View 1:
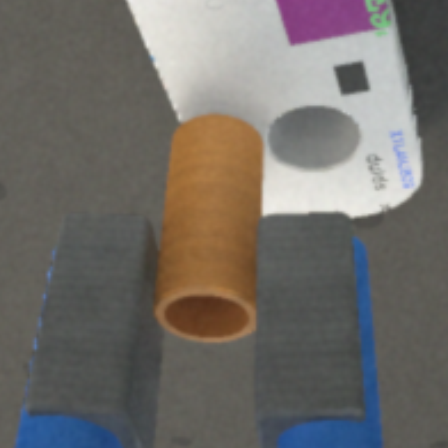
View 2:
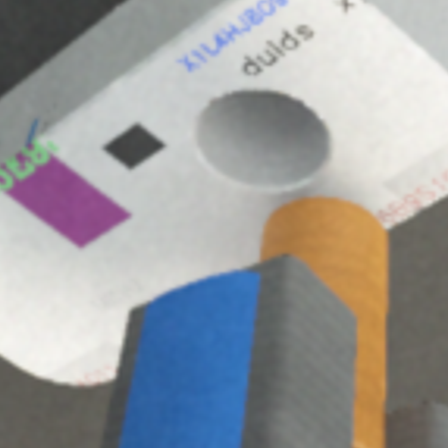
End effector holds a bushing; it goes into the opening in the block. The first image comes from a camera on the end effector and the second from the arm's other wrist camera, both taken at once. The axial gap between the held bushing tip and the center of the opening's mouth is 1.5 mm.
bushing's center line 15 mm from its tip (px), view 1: (211, 237)
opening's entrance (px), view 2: (261, 142)
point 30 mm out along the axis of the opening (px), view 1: (321, 335)

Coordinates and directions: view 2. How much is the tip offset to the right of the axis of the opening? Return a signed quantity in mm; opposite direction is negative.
6.7

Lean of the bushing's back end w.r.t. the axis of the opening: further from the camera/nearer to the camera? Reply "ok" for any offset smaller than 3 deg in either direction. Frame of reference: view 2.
ok
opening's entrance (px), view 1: (314, 140)
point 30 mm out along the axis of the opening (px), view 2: (225, 414)
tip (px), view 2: (324, 239)
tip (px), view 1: (218, 145)

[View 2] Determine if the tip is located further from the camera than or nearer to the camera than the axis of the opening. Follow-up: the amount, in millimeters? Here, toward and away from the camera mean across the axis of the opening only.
10.5 mm further
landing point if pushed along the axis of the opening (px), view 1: (218, 137)
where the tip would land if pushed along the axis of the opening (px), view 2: (325, 228)
